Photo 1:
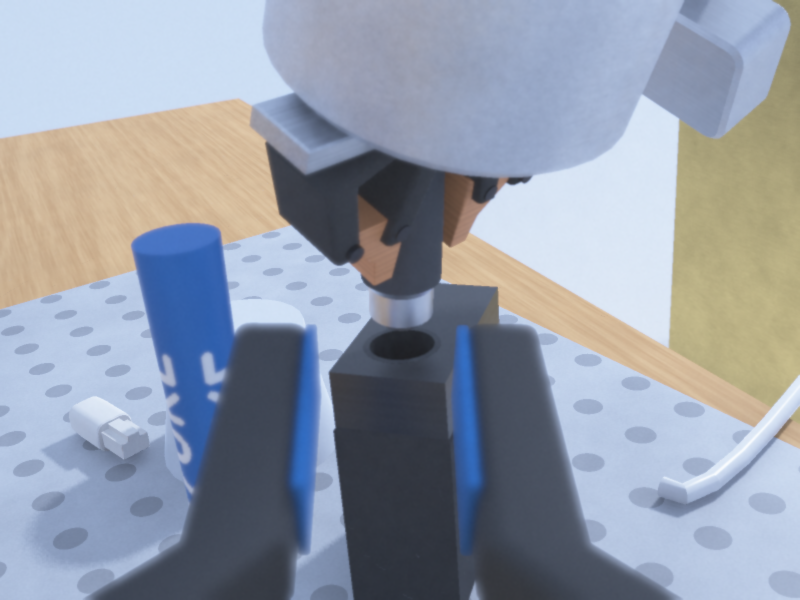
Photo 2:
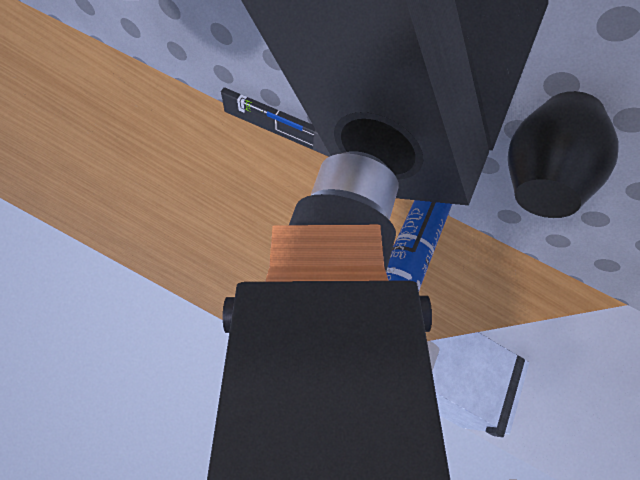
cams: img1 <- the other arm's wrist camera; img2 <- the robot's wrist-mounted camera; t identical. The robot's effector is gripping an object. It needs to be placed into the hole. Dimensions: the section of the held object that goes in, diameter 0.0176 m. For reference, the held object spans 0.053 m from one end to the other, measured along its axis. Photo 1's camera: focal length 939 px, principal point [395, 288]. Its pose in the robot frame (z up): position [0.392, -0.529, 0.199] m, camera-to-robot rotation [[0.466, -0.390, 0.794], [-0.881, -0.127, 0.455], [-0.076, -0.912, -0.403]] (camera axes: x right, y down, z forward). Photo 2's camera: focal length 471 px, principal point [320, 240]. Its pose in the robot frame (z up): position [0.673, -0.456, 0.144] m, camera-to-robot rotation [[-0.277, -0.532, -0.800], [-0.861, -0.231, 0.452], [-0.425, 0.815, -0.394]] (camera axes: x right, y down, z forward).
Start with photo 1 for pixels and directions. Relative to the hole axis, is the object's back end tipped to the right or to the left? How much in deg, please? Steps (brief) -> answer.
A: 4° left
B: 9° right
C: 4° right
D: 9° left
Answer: Tip at [400, 318]
20 mm back along its center line: [401, 255]
If it were straight, that would be at [395, 251]
The difference has a component of 5.6 px to the right
At about 3.76 px/mm, that's 5.6 / 3.76 = 1.5 mm
Its back end leans asin(1.5 / 20) = 4° that way, so its tip points to the left
=> C

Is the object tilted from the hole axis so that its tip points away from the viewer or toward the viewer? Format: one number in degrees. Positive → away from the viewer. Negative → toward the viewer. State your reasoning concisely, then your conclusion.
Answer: If it were straight, the object would be seen about 64° from end-on
It's seen about 57° from end-on
Its back end leans 64 - 57 = 7° toward the viewer, so its tip points away from the viewer
=> +7

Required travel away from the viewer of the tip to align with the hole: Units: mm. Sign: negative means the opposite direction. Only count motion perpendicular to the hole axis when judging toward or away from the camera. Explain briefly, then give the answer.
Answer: Photo 1: tip at [400, 318], hole at [402, 344]
Photo 2: tip at [362, 168], hole at [377, 148]
Let g be the gap along the axis, d the offset away from photo 1's camera, and s the offset to the right in photo 1
s ≈ 0.3 mm
In photo 1 it looks 7.2 mm out along the axis: 0.89 g + 0.46 d = 7.2
In photo 2 it looks -0.9 mm across the axis (right is positive): -0.85 d + 0.53 s = -0.9
Solving: g = 7.4 mm, d = 1.2 mm
=> -1.2
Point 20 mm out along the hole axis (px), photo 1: [396, 278]
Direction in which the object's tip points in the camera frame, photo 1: [0.00, 0.86, 0.51]
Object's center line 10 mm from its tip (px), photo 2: [350, 207]
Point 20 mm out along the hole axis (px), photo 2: [341, 217]
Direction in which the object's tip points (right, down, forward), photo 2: [0.29, -0.87, 0.39]
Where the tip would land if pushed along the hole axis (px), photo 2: [374, 144]
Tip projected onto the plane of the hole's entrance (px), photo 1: [402, 342]

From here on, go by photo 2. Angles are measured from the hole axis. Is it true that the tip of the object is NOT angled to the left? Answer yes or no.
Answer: no

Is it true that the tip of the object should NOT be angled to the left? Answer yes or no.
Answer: yes
